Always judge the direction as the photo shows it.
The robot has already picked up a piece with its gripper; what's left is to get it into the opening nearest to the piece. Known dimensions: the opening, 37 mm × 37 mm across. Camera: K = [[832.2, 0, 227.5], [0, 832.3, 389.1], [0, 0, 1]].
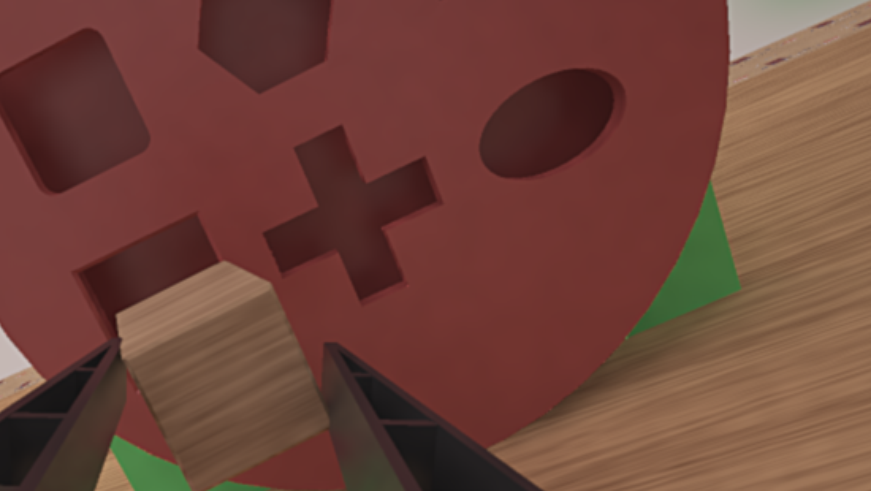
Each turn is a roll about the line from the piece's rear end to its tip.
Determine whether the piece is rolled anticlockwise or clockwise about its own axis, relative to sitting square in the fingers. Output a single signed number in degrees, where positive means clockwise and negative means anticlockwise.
-27

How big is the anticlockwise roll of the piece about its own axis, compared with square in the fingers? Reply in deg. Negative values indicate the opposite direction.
27
